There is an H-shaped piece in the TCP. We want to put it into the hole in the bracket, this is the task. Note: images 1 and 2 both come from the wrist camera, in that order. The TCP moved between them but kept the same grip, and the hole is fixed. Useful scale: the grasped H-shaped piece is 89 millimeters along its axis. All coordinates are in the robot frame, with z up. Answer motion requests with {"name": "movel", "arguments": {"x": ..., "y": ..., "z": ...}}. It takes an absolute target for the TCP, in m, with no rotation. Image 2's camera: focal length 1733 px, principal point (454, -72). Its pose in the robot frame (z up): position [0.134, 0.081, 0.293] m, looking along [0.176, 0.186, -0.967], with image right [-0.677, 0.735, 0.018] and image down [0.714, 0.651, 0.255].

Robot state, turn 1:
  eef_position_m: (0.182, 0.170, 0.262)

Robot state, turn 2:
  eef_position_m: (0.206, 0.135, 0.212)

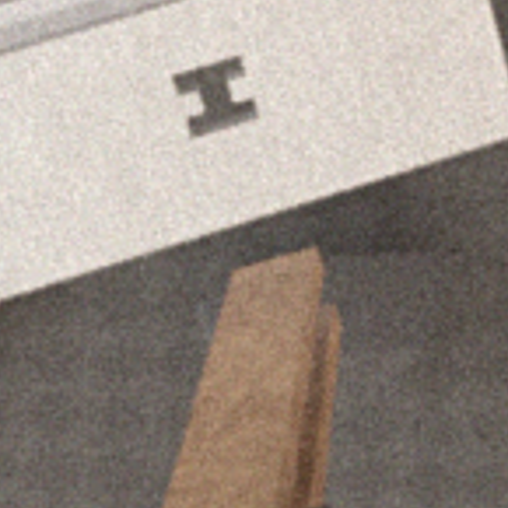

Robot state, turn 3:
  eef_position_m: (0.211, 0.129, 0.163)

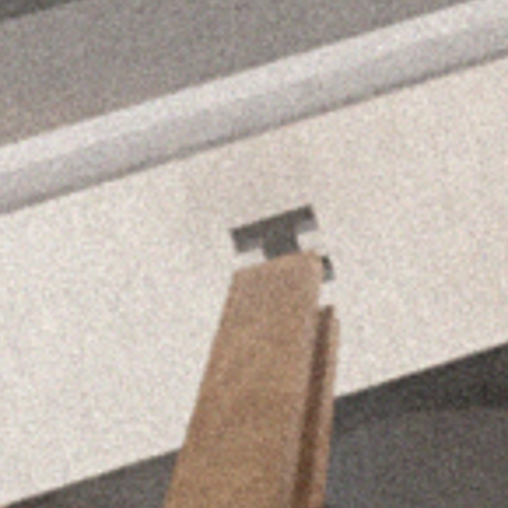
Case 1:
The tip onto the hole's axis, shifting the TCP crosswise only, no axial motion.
{"name": "movel", "arguments": {"x": 0.211, "y": 0.129, "z": 0.163}}
